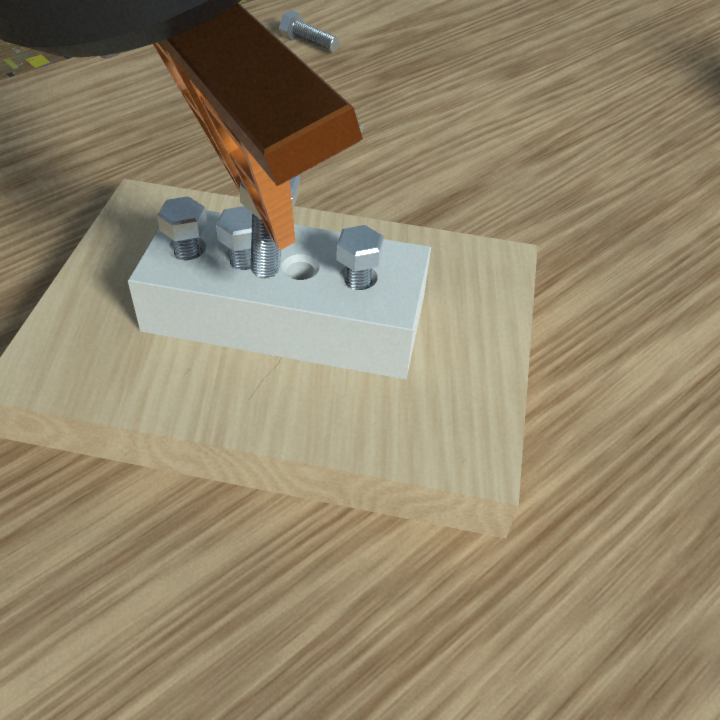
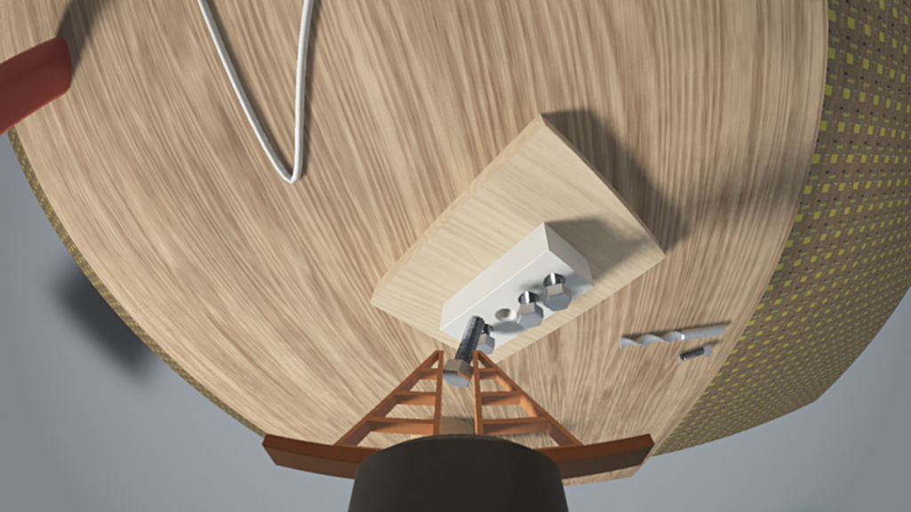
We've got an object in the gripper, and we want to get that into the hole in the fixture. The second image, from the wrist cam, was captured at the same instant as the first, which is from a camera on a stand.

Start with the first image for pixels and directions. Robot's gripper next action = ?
Tilt the object's rear end 5 degrees left and 12 degrees farther from the camera, pivoting on its leading end. Move the object 10.2 mm right and 20.6 mm farther from the camera. Then slide it straight in.

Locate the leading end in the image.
(265, 267)

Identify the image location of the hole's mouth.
(300, 266)

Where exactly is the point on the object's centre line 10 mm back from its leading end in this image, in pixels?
(266, 244)

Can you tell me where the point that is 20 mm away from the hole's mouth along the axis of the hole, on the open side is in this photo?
(299, 214)

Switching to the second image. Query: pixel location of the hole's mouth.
(505, 315)

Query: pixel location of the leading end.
(477, 320)

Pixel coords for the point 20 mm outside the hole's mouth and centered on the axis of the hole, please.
(505, 344)

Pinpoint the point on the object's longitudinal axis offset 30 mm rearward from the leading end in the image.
(458, 371)

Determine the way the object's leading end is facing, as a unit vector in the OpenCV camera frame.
[0.31, -0.62, 0.72]

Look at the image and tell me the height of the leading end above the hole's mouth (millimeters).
18.6 mm

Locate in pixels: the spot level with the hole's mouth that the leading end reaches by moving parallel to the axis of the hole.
(479, 292)

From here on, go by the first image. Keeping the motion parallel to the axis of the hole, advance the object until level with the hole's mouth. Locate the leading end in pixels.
(268, 316)
